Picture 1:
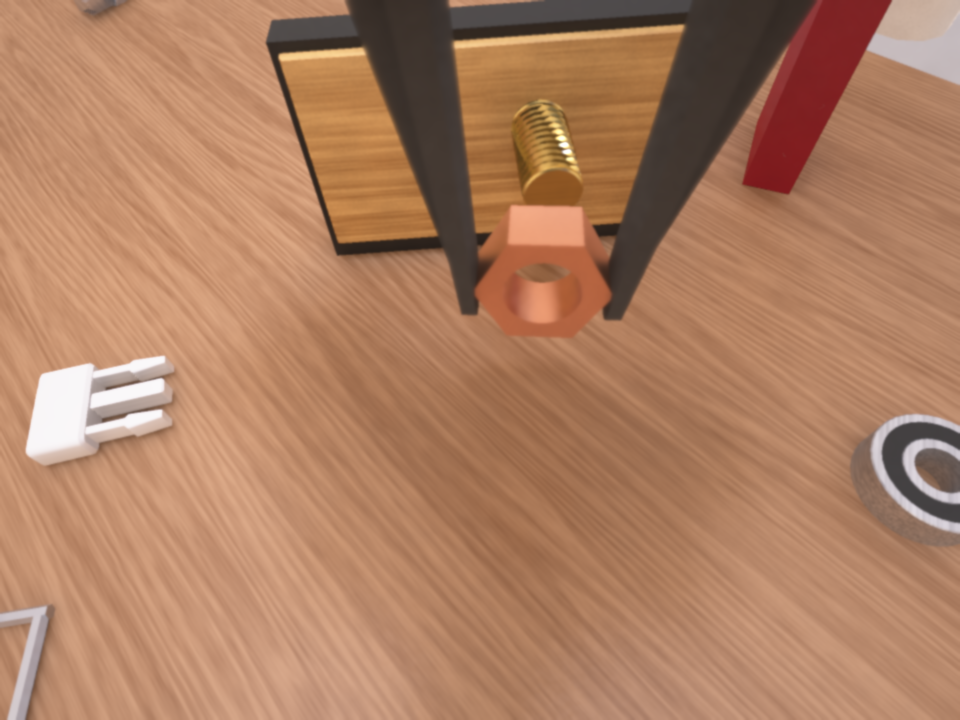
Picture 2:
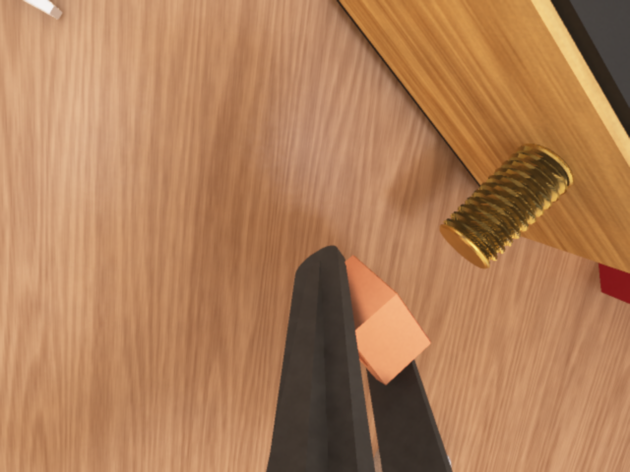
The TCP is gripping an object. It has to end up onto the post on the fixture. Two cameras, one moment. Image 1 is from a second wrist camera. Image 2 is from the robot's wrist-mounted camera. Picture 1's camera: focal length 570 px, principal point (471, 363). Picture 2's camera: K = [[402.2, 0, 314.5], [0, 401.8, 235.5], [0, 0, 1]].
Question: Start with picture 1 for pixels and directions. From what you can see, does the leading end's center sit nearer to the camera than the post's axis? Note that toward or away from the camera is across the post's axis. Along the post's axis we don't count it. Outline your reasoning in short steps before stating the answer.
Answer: Picture 1: leading end at (542, 254), post at (553, 194)
Picture 2: leading end at (386, 300), post at (461, 248)
Let g be the gap along the axis, d the offset away from picture 1's camera, and s the offset to the right in picture 1
s ≈ -5.1 mm
In picture 1 it looks 12.3 mm out along the axis: 0.66 g + 0.75 d + 0.02 s = 12.3
In picture 2 it looks 21.1 mm out along the axis: 0.98 g + 0.19 d + 0.08 s = 21.1
Solving: g = 22.6 mm, d = -3.3 mm
Answer: Yes

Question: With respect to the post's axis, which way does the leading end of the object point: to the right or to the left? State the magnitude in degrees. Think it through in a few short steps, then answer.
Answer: Leading end at (542, 254)
10 mm back along its center line: (542, 283)
If it were straight, that would be at (548, 287)
The difference has a component of 5.3 px to the left
At about 4.67 px/mm, that's 5.3 / 4.67 = 1.1 mm
Its rear end leans asin(1.1 / 10) = 6° that way, so its leading end points to the right
Answer: 6° right

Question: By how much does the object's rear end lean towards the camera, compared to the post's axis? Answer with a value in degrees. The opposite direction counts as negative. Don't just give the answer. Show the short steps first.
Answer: If it were straight, the object would be seen about 47° from end-on
It's seen about 38° from end-on
Its rear end leans 47 - 38 = 9° nearer to the camera, so its leading end points further from the camera
Answer: 9
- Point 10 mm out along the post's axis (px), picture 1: (558, 221)
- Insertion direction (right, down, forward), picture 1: [-0.06, -0.83, 0.55]
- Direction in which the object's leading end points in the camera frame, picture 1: [0.09, -0.75, 0.66]
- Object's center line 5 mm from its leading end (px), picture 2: (371, 314)
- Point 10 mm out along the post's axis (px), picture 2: (432, 276)
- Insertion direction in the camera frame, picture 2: [0.71, -0.70, -0.02]
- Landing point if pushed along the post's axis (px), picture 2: (453, 234)
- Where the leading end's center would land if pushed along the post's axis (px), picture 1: (530, 188)

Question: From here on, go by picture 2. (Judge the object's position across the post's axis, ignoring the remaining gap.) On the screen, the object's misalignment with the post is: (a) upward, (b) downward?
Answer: (a) upward

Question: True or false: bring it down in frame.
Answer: True
